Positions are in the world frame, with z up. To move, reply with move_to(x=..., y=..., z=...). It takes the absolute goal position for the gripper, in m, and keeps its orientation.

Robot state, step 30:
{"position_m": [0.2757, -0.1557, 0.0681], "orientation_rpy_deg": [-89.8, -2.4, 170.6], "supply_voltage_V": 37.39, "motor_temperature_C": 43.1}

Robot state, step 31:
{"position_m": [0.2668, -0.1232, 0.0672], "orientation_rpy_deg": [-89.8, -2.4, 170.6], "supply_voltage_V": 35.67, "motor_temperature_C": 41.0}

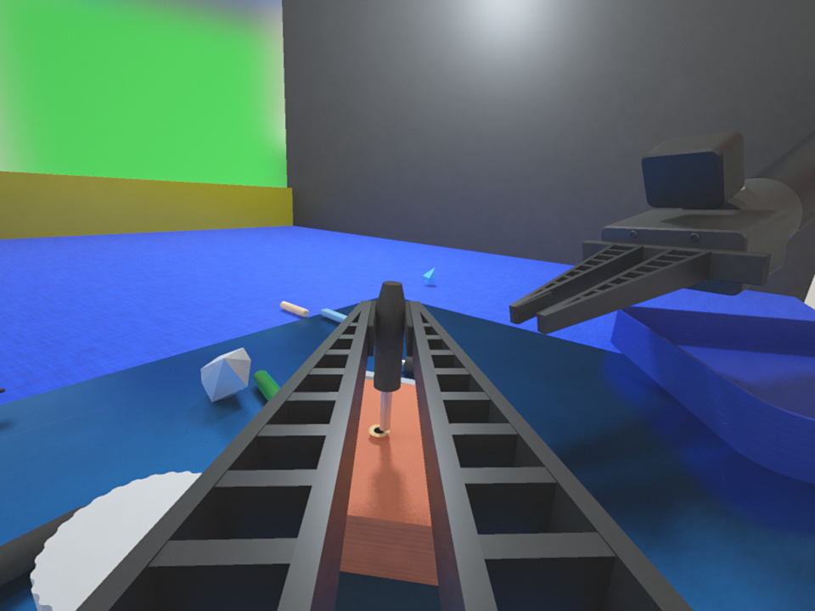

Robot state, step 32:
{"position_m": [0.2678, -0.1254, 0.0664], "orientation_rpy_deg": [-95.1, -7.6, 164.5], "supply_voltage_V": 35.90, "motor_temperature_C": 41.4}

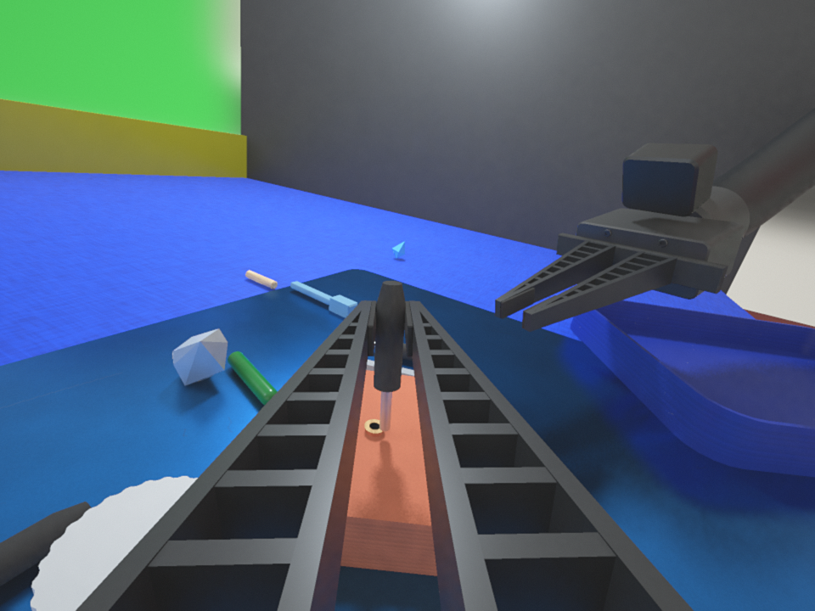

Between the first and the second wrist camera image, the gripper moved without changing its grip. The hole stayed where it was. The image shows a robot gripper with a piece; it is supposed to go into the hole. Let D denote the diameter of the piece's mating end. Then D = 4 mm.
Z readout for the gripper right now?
0.0664 m
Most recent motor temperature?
41.4 C
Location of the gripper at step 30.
[0.2757, -0.1557, 0.0681]
